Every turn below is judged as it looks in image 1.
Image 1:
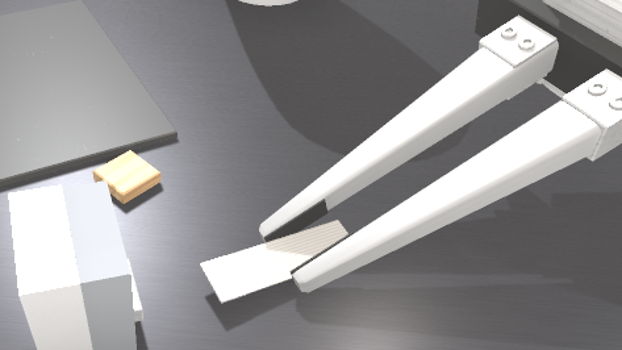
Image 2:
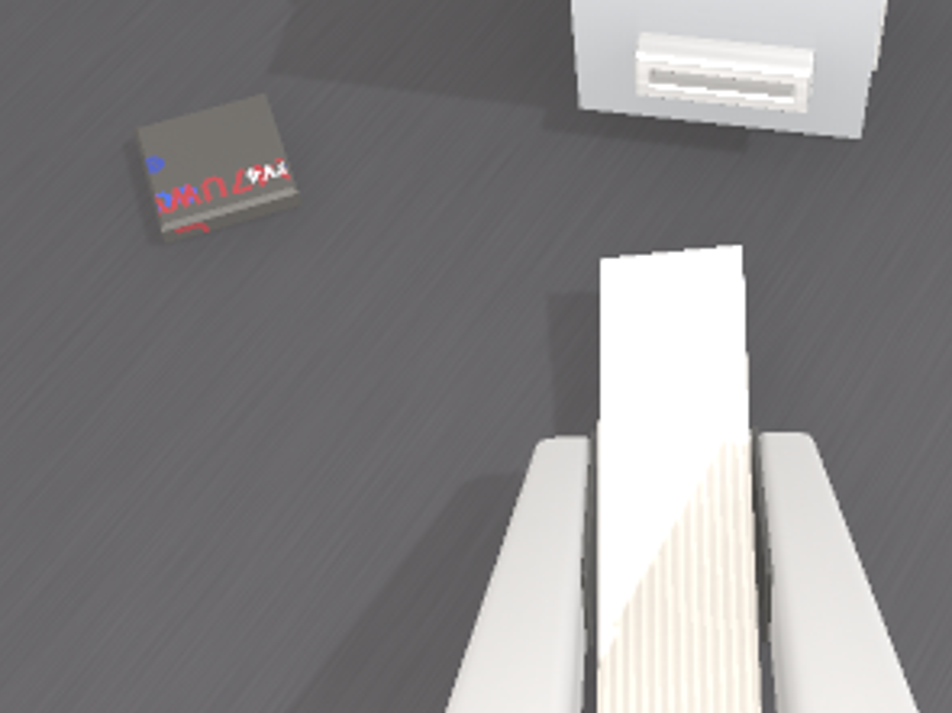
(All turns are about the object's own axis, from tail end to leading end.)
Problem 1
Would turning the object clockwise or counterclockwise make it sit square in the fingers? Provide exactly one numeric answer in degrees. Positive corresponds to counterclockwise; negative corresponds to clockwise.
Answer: 6.0
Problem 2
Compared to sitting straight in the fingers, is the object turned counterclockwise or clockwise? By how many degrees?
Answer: 6.0° clockwise
